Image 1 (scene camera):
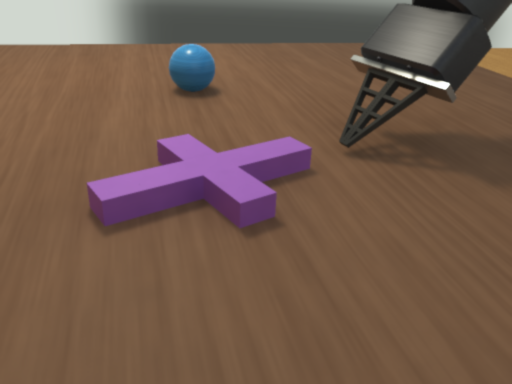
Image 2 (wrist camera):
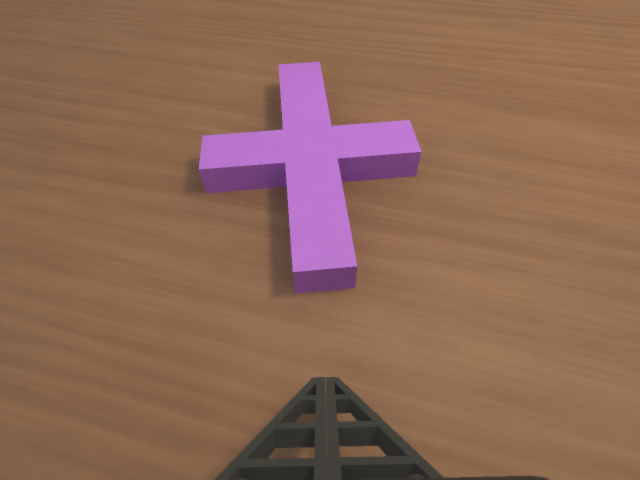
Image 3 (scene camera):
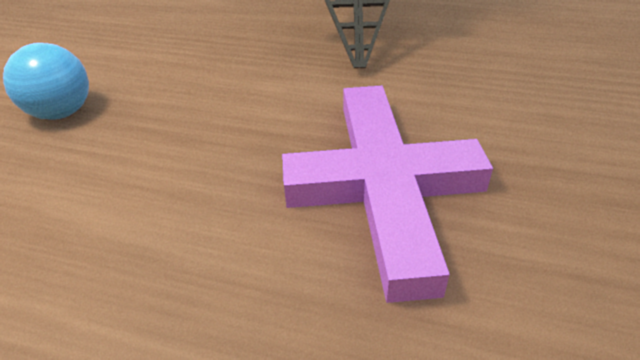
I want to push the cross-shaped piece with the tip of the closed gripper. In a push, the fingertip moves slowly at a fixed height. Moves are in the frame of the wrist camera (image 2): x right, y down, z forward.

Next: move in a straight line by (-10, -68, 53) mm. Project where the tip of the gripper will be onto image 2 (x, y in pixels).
(304, 213)

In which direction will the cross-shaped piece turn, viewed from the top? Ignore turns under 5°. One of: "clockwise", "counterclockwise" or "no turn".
no turn

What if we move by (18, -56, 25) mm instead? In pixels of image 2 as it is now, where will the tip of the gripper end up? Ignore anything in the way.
(366, 236)

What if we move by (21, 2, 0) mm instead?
(380, 388)

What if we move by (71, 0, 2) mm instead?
(510, 380)
